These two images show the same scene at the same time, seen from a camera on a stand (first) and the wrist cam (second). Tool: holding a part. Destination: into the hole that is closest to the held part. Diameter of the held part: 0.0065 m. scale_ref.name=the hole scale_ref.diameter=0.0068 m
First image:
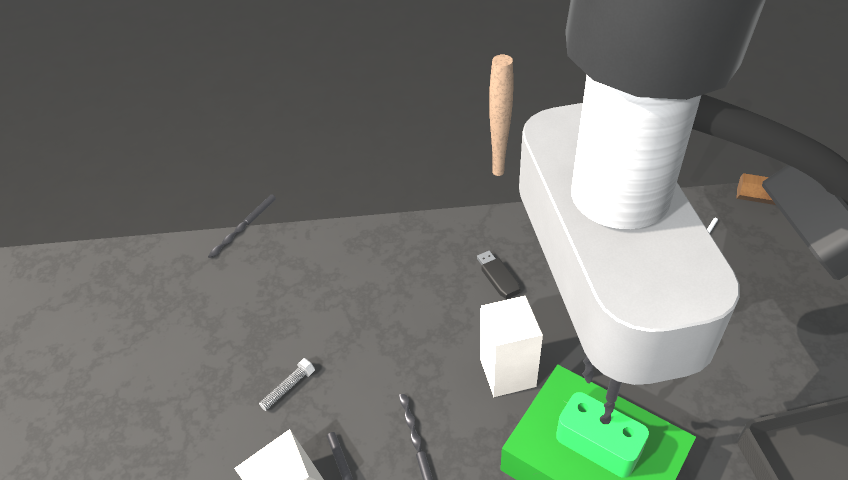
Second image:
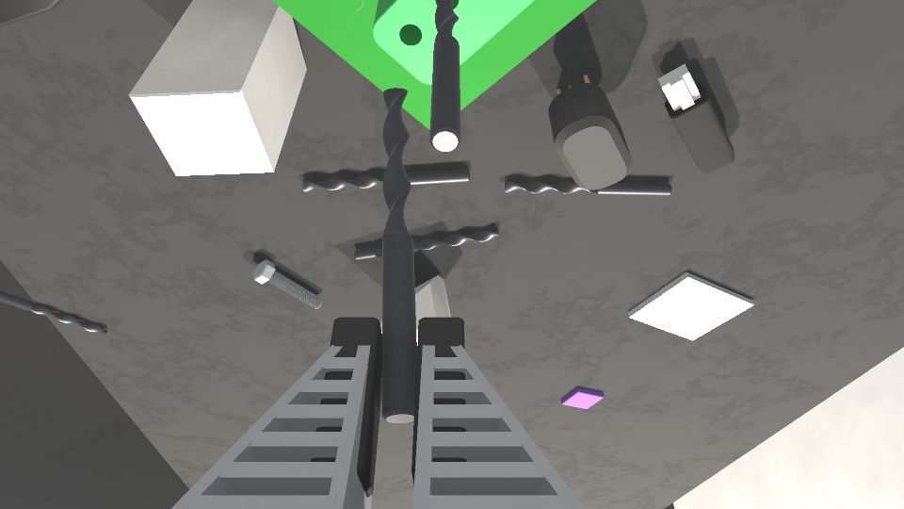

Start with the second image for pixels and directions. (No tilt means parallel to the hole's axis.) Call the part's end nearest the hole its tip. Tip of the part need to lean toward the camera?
No
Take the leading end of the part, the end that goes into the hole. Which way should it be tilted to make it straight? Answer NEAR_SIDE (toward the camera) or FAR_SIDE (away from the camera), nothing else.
FAR_SIDE
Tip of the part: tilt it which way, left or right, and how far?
5° to the right
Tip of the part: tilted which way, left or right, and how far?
5° to the left
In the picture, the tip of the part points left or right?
left
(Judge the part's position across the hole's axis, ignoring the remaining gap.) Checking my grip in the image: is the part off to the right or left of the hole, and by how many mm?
Left, 2 mm
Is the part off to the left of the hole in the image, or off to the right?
It's off to the left.
